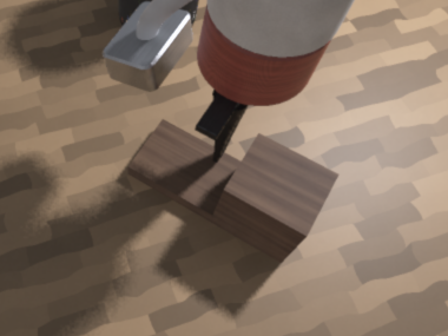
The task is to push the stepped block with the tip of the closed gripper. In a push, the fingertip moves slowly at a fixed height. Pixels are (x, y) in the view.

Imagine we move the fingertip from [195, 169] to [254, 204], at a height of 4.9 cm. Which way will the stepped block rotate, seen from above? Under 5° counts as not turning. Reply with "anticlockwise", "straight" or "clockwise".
anticlockwise
